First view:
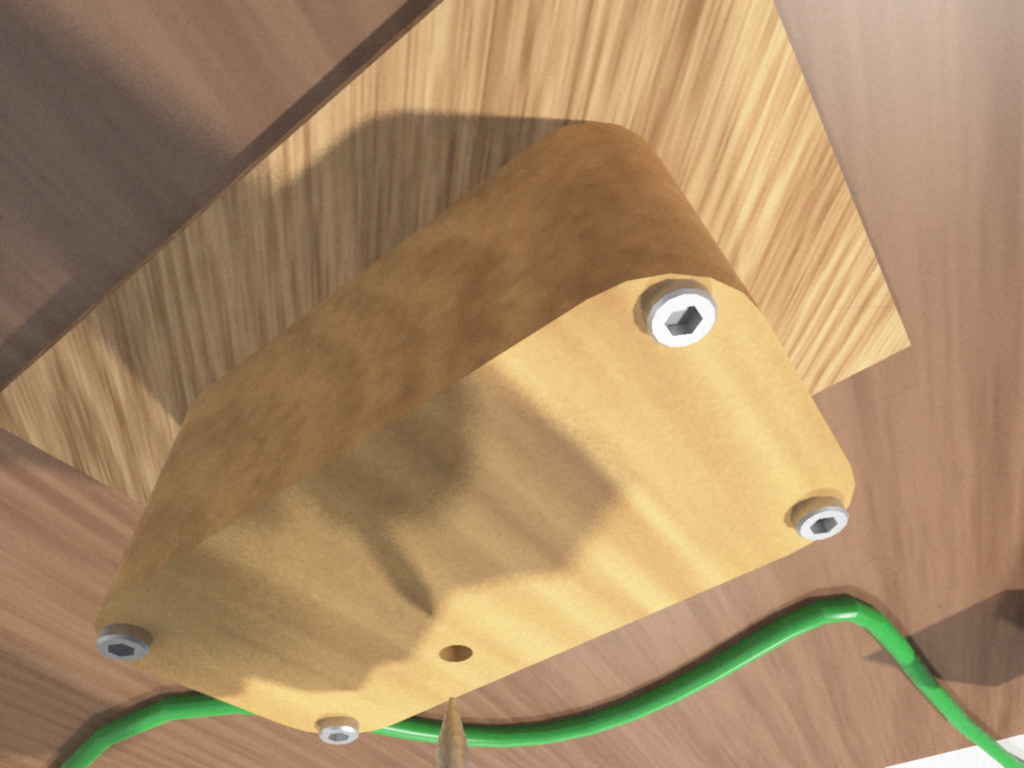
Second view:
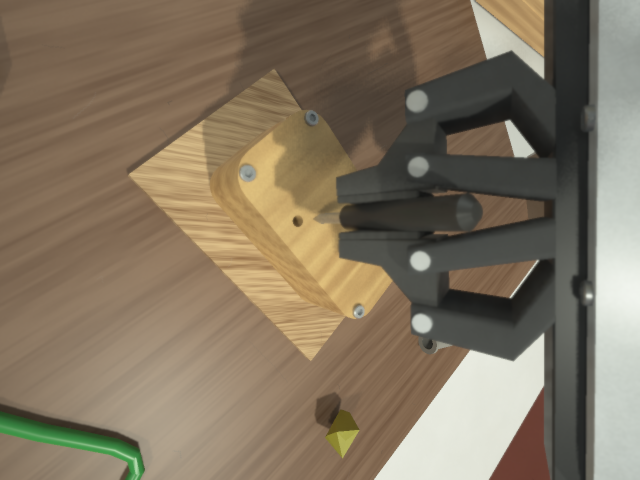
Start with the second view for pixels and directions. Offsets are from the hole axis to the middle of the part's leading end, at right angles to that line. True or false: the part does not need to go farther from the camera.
True

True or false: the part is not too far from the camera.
False

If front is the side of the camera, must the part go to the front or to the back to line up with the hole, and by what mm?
To the front, 2.7 mm.
